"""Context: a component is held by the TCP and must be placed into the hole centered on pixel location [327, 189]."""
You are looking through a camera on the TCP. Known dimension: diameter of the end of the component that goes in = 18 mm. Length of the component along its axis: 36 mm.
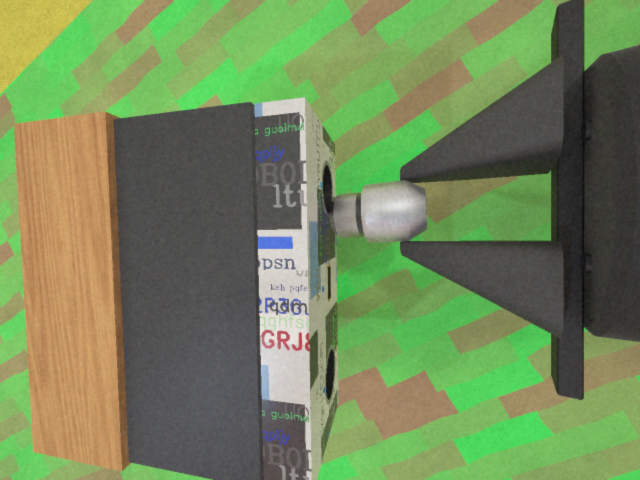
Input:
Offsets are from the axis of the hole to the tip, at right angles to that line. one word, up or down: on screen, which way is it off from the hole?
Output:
down
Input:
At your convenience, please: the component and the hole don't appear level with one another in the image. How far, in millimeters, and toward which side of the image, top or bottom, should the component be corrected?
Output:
Toward the top, 11.2 mm
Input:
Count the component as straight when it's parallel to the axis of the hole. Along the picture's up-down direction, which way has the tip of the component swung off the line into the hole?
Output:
Downward
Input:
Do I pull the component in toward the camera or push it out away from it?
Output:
Pull it in toward the camera, 6.4 mm.
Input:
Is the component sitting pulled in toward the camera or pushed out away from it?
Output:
Pushed out away from the camera, 6.4 mm.
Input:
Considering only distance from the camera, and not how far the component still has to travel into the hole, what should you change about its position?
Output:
Move it closer to the camera
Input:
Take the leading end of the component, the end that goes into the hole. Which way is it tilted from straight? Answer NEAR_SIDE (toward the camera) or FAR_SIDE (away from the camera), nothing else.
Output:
FAR_SIDE
